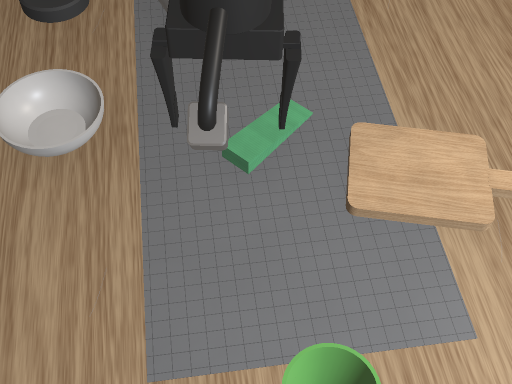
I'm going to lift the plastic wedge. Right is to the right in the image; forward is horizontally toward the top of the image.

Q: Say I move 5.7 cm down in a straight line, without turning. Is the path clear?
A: Yes.
